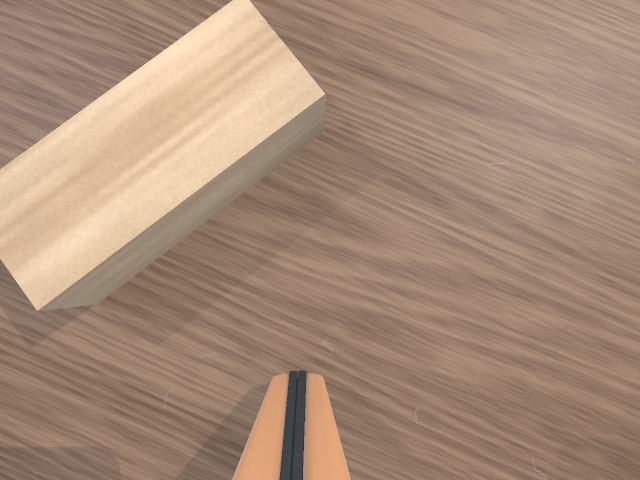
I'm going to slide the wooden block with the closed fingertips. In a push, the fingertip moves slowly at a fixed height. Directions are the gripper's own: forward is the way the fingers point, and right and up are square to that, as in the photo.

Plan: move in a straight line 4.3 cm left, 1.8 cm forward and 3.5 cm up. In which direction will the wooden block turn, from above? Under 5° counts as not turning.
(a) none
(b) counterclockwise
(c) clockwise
c
